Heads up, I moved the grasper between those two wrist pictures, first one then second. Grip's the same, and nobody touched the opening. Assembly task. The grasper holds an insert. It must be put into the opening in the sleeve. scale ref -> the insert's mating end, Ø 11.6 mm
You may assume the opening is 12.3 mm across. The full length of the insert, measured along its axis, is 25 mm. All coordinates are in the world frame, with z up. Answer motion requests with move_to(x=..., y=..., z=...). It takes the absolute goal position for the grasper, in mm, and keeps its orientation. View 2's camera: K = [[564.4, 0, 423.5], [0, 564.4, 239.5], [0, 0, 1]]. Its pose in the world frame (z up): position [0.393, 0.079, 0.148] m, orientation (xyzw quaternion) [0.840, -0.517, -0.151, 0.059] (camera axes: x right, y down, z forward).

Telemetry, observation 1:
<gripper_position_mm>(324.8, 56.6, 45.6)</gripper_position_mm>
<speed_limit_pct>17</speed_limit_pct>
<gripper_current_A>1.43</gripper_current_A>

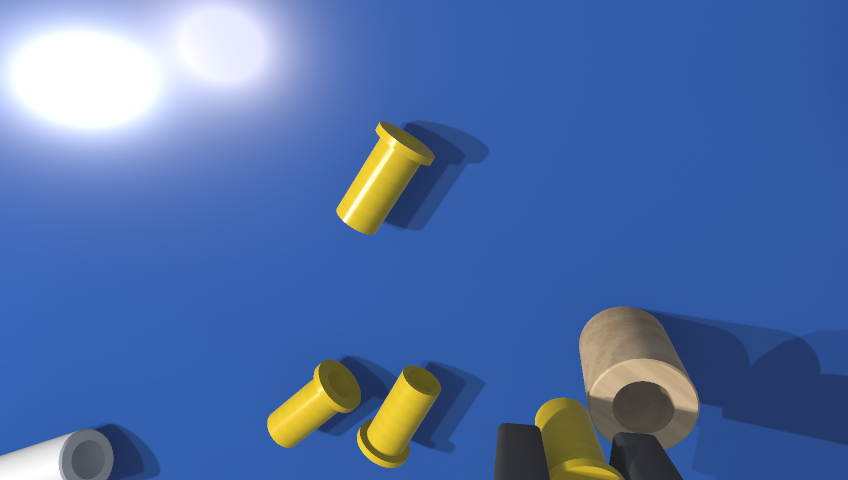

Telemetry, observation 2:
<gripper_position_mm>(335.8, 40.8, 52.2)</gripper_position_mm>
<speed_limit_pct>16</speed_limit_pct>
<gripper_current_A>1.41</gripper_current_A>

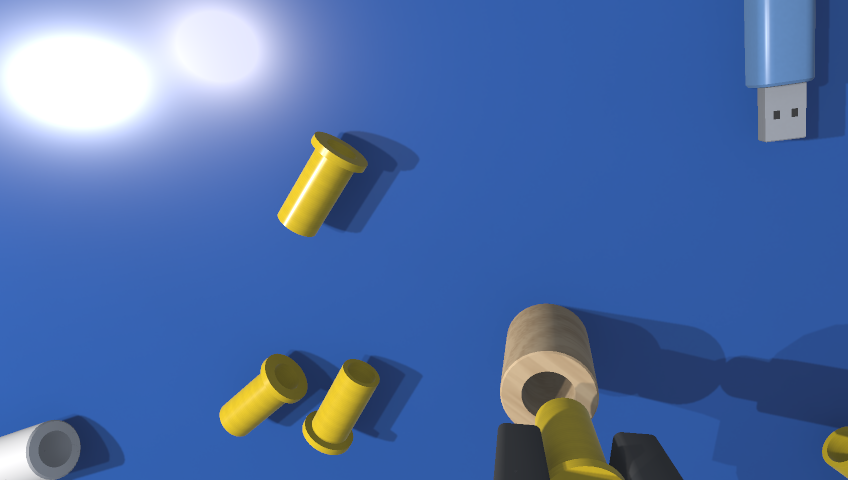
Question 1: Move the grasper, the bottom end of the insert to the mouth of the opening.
move_to(x=334.9, y=43.4, z=42.6)

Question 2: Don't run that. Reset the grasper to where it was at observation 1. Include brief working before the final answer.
Now at (335.8, 40.8, 52.2)
Move by (-11.0, 15.8, -6.6)
x: 335.8 - 11.0 = 324.8
y: 40.8 + 15.8 = 56.6
z: 52.2 - 6.6 = 45.6
So: move_to(x=324.8, y=56.6, z=45.6)
